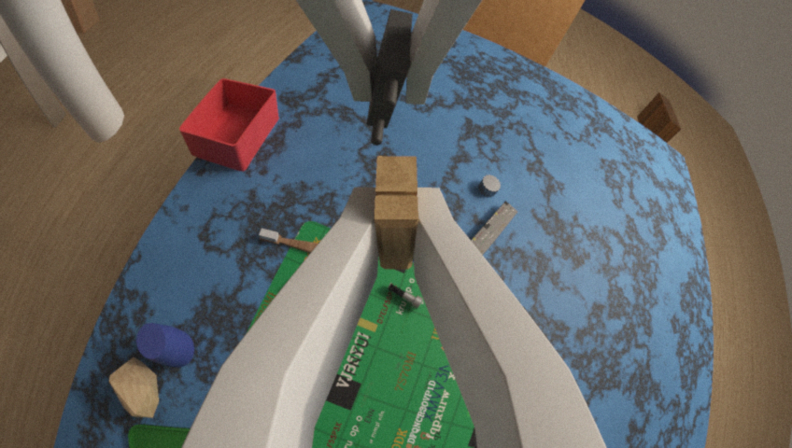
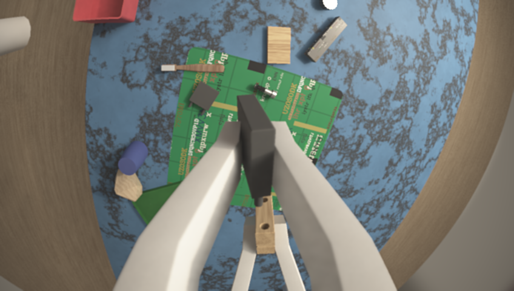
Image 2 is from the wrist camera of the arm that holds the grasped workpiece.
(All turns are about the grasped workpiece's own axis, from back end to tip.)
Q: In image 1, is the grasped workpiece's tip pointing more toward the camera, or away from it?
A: toward
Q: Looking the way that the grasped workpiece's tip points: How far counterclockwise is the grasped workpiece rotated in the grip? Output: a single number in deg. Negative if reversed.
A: 13
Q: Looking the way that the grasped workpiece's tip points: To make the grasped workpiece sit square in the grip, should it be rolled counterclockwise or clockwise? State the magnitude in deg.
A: clockwise, 13°
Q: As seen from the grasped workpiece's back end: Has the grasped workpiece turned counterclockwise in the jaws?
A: yes
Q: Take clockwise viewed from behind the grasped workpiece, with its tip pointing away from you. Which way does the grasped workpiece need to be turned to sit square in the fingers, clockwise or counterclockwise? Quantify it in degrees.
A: clockwise, 13°
